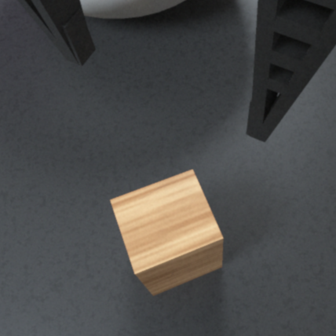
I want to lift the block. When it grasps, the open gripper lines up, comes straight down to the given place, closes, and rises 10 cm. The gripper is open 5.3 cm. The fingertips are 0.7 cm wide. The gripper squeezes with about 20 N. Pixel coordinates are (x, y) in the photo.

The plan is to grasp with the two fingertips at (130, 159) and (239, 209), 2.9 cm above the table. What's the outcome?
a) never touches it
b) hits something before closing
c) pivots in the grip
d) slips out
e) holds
d
